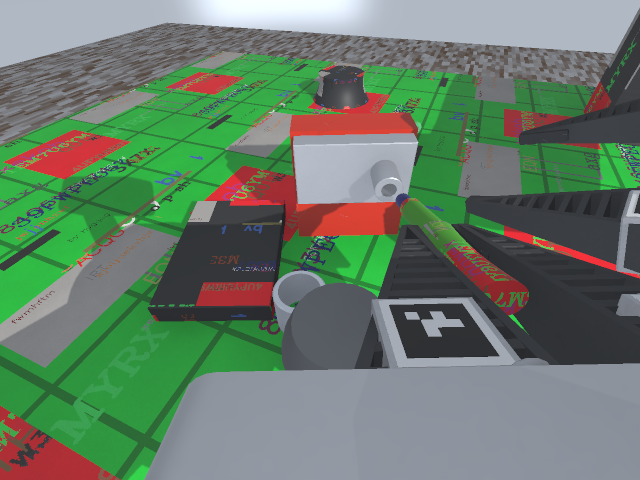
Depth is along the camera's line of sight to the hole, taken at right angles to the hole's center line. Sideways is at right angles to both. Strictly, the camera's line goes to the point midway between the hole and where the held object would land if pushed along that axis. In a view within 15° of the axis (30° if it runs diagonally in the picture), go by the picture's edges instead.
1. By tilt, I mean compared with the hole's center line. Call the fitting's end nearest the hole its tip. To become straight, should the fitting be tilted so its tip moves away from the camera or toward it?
It should be tilted so its tip moves toward the camera.

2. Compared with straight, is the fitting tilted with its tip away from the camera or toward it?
It's tilted with its tip away from the camera.

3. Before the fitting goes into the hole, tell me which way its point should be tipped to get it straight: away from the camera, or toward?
Toward

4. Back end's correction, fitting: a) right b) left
b

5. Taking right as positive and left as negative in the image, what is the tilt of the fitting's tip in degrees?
-9°

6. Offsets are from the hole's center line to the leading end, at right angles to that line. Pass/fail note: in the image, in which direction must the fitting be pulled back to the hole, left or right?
Left

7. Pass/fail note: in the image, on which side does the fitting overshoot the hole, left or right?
Right

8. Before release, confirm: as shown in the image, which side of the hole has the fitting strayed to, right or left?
Right
